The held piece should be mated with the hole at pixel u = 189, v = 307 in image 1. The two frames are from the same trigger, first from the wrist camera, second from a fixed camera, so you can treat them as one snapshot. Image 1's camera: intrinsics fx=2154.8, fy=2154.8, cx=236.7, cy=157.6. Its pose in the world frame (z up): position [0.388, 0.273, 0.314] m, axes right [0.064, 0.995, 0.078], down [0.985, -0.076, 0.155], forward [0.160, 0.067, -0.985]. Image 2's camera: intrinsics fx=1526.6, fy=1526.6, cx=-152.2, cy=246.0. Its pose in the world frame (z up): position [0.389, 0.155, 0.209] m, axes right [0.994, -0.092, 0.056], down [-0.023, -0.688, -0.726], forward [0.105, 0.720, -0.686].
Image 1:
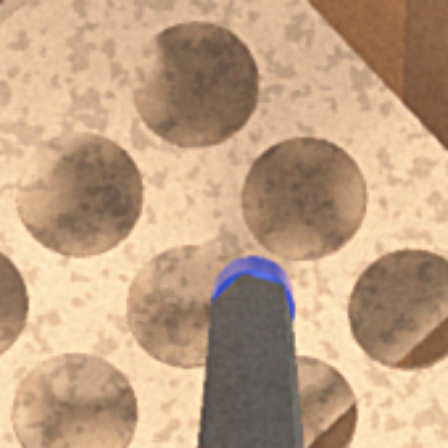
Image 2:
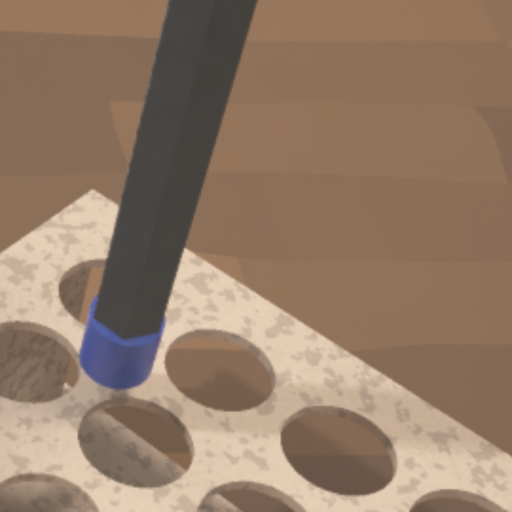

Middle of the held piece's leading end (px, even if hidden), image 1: [252, 294]
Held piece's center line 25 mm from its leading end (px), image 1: [252, 337]
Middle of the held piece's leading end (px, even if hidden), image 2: [114, 364]
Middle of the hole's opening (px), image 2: [135, 441]
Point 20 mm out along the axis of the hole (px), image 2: [164, 342]
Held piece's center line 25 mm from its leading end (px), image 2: [146, 243]
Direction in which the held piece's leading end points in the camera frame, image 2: [-0.03, 0.66, 0.75]
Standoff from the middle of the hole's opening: 7.5 mm
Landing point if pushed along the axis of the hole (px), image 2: [105, 400]
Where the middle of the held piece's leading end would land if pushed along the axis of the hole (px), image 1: [247, 282]
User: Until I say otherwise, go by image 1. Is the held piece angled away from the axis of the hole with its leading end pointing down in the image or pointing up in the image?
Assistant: Down
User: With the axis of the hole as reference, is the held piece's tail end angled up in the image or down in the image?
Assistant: Up
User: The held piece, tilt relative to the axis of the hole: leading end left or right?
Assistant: Right
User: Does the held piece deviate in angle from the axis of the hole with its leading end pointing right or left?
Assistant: Right
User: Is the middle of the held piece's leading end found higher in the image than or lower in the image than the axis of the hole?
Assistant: Higher
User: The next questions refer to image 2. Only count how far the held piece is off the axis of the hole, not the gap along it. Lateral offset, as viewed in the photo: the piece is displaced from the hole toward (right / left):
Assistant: Left
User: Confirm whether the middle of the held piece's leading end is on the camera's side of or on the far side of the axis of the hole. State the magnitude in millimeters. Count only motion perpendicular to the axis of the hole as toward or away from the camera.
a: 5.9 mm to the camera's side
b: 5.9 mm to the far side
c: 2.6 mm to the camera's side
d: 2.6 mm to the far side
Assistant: b
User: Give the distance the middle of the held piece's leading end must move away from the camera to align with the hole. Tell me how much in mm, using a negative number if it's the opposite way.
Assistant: -5.9
